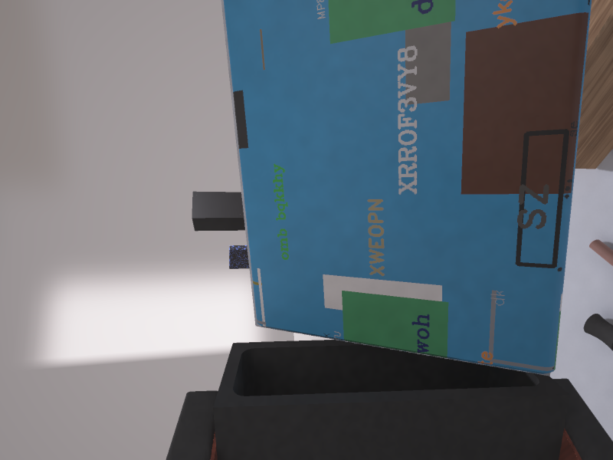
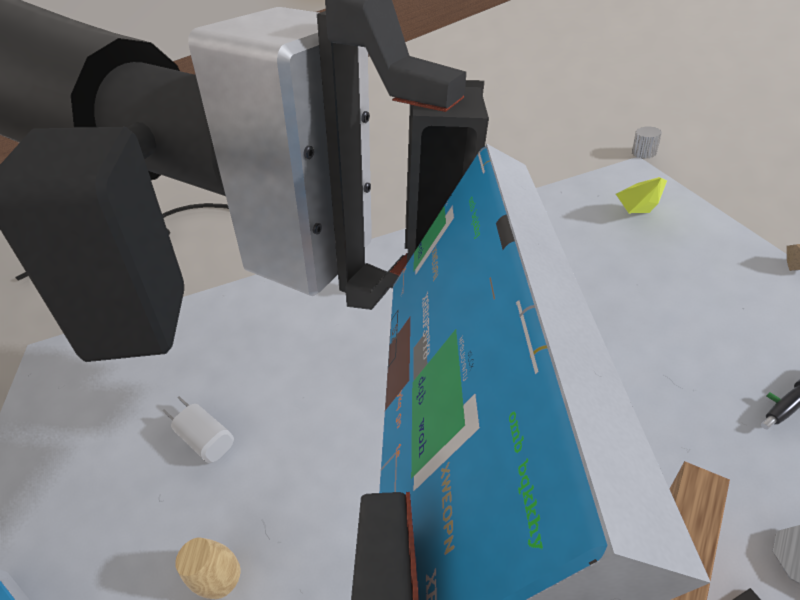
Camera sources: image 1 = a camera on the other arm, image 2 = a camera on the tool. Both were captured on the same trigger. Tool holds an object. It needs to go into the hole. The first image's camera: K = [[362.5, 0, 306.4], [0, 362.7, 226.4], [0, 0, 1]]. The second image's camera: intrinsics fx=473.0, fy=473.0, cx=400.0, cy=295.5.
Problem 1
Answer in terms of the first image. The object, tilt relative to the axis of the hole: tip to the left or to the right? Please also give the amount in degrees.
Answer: 3 degrees right
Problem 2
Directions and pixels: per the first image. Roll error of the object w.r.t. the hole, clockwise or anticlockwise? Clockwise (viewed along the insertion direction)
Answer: Clockwise
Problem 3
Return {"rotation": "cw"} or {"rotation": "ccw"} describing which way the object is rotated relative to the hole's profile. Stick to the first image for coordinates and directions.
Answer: {"rotation": "cw"}
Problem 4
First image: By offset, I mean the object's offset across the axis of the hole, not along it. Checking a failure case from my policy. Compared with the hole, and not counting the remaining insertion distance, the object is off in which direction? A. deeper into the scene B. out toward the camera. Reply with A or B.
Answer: A
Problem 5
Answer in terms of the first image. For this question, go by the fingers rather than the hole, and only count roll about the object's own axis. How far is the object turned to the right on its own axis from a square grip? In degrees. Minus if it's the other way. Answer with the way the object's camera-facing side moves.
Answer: -26
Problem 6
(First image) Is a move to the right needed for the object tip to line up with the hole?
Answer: No
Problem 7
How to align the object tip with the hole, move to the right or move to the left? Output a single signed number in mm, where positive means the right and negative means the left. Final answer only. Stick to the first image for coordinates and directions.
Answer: -1
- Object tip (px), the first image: [387, 331]
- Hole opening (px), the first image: [380, 365]
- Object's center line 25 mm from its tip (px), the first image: [386, 233]
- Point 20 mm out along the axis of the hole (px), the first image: [383, 287]
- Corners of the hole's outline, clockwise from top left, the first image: [242, 348], [499, 340], [545, 385], [230, 396]
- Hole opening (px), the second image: [441, 216]
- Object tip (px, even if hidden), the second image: [452, 232]
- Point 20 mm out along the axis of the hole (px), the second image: [443, 247]
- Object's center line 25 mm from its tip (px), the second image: [457, 271]
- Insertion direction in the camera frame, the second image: [0.04, -0.66, 0.75]
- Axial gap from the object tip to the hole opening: 7 mm
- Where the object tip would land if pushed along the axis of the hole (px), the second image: [452, 222]
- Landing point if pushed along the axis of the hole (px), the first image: [386, 355]
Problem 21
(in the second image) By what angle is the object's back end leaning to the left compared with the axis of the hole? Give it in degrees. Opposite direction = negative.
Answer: -1
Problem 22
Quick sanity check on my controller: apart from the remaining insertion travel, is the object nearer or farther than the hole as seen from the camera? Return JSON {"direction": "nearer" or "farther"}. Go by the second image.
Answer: {"direction": "farther"}
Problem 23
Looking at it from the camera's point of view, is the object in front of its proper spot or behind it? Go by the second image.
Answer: behind
